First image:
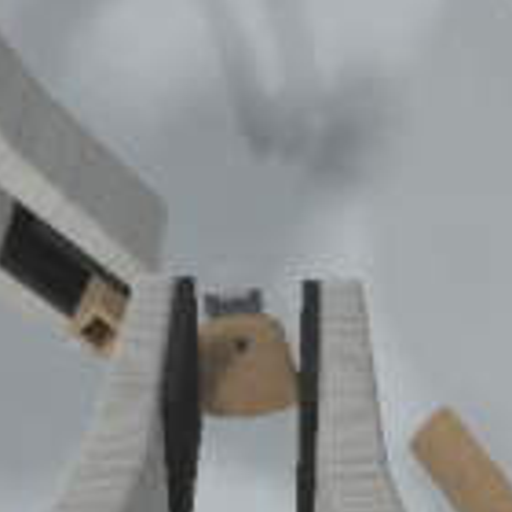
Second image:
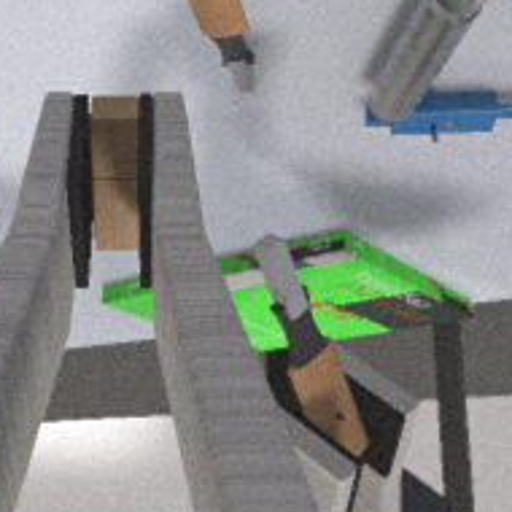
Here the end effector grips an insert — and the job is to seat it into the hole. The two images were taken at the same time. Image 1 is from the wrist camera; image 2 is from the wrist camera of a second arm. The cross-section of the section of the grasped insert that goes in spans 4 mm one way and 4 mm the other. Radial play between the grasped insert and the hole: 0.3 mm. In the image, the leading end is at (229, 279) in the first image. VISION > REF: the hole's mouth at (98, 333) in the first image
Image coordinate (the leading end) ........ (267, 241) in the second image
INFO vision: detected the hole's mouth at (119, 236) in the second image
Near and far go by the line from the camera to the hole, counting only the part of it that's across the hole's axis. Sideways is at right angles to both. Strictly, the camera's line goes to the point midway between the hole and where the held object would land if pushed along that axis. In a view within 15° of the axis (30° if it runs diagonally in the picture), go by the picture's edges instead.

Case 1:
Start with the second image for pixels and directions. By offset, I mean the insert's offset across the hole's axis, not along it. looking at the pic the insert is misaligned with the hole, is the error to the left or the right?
to the right
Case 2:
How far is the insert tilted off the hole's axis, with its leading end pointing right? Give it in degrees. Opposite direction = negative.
-20
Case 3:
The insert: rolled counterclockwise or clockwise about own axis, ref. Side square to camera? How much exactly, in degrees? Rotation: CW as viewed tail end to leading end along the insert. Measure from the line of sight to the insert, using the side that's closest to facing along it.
Unclear from this view: somewhere between 56° clockwise and 13° clockwise. I'd look again from closer, or from another side.
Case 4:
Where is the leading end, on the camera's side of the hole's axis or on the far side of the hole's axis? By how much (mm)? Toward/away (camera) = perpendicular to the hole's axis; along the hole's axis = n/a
Far side, 6.2 mm
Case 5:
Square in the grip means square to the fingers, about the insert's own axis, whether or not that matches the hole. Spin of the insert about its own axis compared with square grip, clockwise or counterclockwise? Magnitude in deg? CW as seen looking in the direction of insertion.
Unclear from this view: probably between 14° clockwise and 19° counterclockwise. I'd look again from closer, or from another side.
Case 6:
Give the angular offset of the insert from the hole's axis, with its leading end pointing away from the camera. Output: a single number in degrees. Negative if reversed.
+3
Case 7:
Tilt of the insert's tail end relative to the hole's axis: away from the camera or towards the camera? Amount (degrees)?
Towards, 3°
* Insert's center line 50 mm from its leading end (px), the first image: (249, 392)
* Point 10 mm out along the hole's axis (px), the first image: (82, 370)
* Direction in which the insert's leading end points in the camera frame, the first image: [-0.08, -0.32, 0.94]
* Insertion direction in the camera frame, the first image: [0.12, -0.58, 0.80]
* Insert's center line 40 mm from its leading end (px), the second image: (330, 409)
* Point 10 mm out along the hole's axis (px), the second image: (120, 284)
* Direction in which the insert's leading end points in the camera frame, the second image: [-0.35, -0.82, -0.44]
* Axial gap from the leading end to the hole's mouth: 4.7 mm
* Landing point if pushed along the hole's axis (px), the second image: (269, 218)
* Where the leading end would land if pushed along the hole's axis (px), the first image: (234, 263)
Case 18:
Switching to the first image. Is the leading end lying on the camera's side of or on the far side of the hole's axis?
Camera's side
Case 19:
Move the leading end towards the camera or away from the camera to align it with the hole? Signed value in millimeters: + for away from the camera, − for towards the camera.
+20.4
